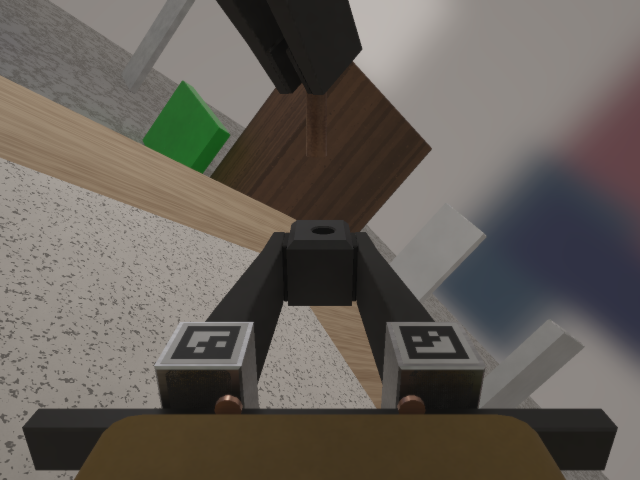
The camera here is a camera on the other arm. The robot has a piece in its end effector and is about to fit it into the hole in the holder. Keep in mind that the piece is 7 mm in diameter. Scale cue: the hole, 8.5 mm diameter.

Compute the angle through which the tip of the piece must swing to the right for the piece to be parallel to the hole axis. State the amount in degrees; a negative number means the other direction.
1
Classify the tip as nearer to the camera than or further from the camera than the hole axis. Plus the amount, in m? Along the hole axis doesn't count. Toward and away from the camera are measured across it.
0.0025 m nearer
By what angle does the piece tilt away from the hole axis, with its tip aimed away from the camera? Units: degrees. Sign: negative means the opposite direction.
-1
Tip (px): [316, 156]
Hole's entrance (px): [323, 229]
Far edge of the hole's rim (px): [323, 226]
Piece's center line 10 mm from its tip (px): [316, 126]
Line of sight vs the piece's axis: 81°
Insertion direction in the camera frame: [0.00, 0.93, 0.36]
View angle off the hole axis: 70°
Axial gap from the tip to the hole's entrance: 0.0281 m
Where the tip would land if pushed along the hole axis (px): [316, 232]
